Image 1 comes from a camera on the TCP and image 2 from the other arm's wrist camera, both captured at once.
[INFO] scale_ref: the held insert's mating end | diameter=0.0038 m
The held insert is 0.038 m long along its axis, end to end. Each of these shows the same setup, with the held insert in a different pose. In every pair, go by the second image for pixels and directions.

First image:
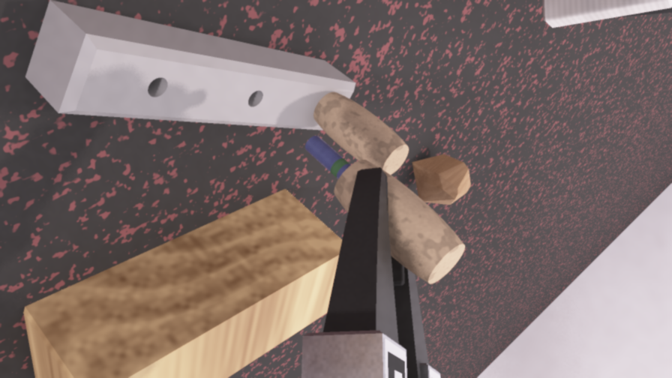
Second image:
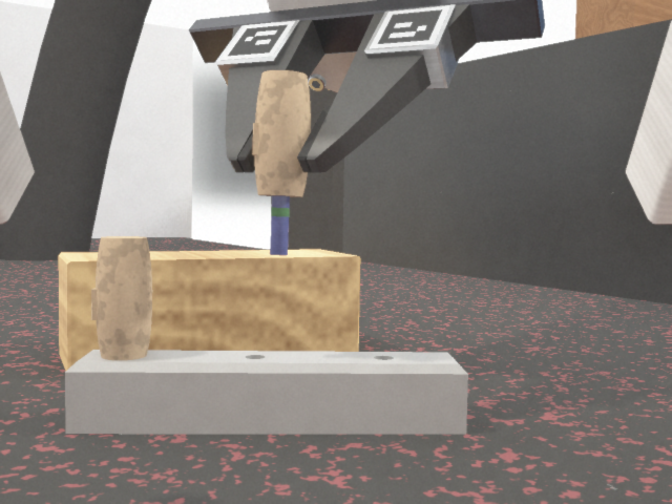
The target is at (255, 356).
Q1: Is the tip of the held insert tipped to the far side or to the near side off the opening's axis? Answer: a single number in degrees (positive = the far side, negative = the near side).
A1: -2
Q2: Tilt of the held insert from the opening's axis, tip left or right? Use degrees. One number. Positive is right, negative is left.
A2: -1
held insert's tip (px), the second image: (278, 254)
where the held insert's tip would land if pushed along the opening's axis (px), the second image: (277, 359)

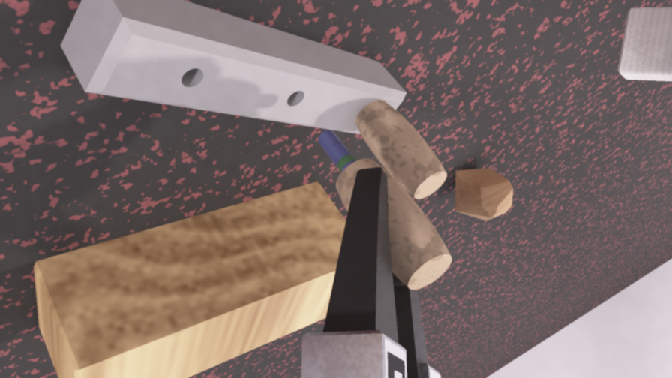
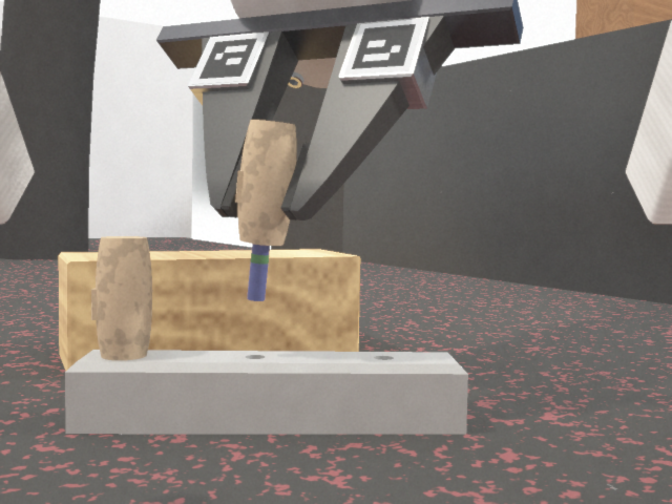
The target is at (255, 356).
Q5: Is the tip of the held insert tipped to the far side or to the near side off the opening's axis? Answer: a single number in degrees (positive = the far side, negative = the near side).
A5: 3
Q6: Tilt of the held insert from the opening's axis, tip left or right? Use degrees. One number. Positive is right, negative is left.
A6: -5
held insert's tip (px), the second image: (255, 299)
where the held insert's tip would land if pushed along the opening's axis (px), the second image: (255, 357)

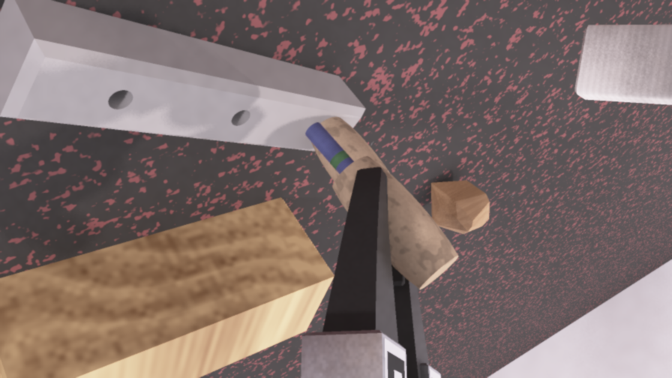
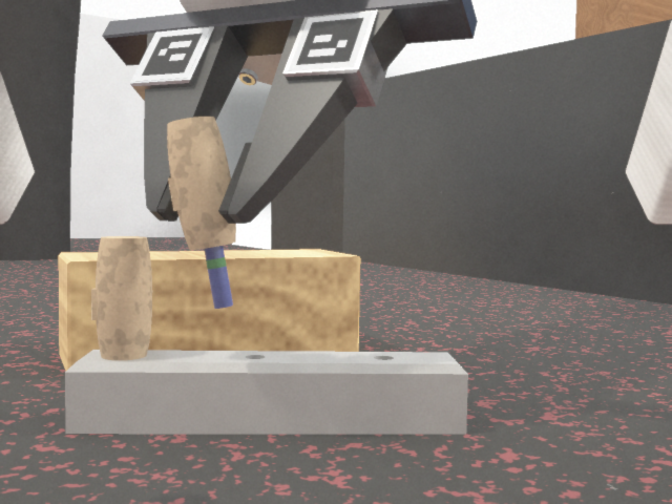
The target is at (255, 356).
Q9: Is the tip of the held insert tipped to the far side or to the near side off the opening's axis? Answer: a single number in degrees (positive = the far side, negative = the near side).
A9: -2
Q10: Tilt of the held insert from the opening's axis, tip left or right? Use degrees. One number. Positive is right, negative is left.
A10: 10
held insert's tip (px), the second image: (223, 306)
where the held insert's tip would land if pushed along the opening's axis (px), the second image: (223, 366)

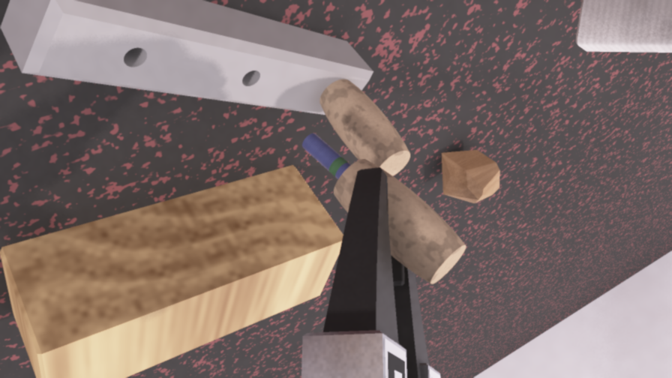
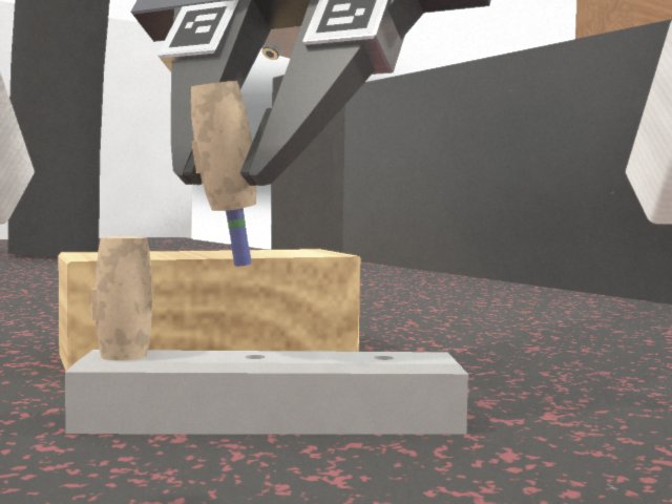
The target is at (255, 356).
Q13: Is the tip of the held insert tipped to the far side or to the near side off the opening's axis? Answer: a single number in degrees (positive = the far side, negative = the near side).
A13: 6
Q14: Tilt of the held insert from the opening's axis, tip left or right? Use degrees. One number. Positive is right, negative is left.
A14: 9
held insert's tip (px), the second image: (243, 264)
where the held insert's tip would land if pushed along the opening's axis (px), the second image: (242, 357)
